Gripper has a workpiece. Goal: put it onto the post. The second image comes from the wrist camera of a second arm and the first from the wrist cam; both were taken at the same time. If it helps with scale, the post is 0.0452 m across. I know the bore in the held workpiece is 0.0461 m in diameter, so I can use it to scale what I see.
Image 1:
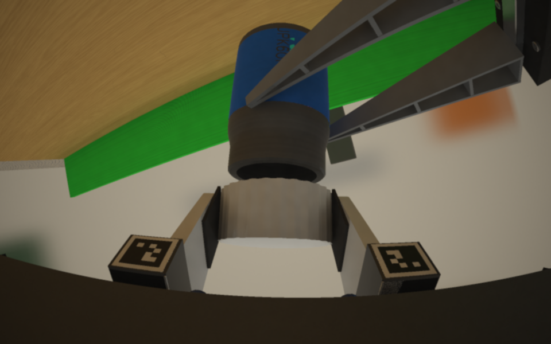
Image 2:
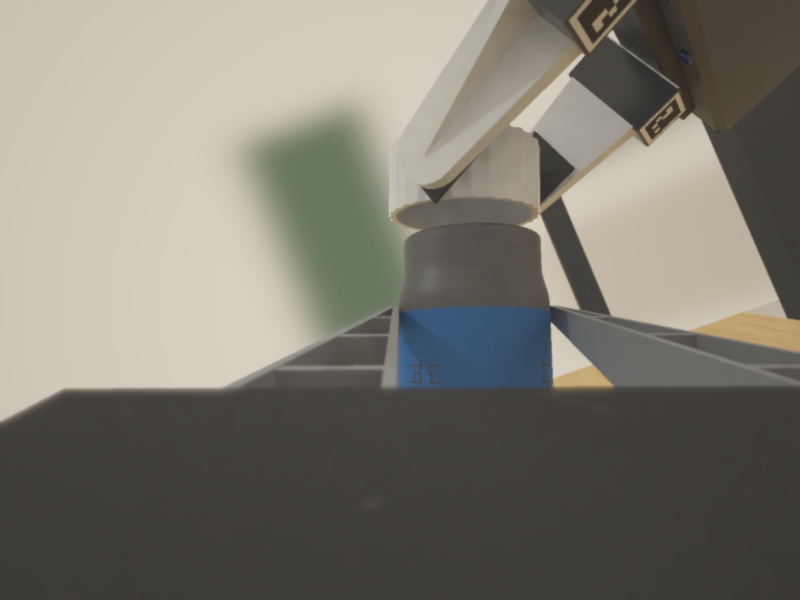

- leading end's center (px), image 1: (276, 194)
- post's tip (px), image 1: (276, 175)
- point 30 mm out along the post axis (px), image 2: (469, 154)
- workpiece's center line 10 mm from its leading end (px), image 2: (463, 188)
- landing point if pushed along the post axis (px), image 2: (463, 241)
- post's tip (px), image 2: (471, 240)
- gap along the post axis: 0.0082 m
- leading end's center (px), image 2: (463, 217)
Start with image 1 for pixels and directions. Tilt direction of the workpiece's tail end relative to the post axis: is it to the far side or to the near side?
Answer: near side
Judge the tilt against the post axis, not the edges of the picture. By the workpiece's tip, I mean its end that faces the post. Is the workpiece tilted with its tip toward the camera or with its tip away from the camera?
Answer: It's tilted 2° with its tip away from the camera.
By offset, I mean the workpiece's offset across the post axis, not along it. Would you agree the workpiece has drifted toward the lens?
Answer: No
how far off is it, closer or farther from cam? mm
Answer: farther, 2.7 mm
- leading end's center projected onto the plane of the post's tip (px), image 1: (277, 177)
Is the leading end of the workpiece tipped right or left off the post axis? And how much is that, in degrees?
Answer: left, 1°
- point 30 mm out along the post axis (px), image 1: (273, 241)
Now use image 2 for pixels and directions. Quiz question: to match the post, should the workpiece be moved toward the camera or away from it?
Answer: Toward it
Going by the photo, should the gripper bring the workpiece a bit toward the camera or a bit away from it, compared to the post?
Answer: A bit toward the camera, 1.1 mm.
